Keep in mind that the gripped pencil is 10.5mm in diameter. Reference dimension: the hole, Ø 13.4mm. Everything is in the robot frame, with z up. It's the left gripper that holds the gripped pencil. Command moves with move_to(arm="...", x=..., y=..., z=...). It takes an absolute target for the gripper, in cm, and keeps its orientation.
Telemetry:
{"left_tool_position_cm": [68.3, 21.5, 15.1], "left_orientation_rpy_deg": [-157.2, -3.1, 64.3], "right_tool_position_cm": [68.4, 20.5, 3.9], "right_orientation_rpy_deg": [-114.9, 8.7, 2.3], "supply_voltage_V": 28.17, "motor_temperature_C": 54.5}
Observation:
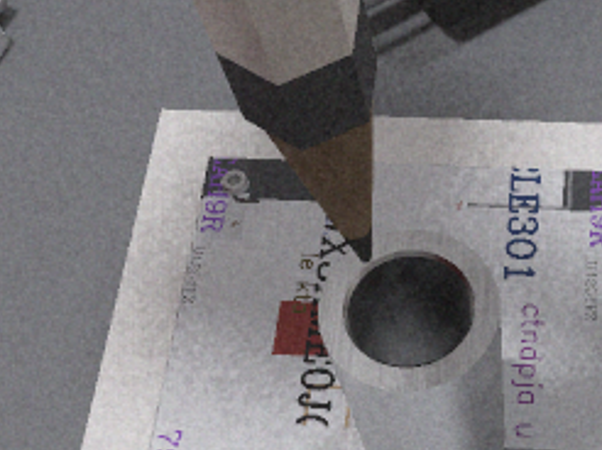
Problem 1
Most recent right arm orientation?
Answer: [-114.9, 8.7, 2.3]
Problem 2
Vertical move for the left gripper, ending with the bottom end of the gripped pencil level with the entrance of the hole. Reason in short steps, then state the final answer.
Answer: Now at [68.3, 21.5, 15.1]
Move by [0.0, 0.0, -1.5]
x: 68.3 + 0.0 = 68.3
y: 21.5 + 0.0 = 21.5
z: 15.1 - 1.5 = 13.6
So: move_to(arm="left", x=68.3, y=21.5, z=13.6)
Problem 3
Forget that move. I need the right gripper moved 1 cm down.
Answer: move_to(arm="right", x=68.4, y=20.5, z=2.9)
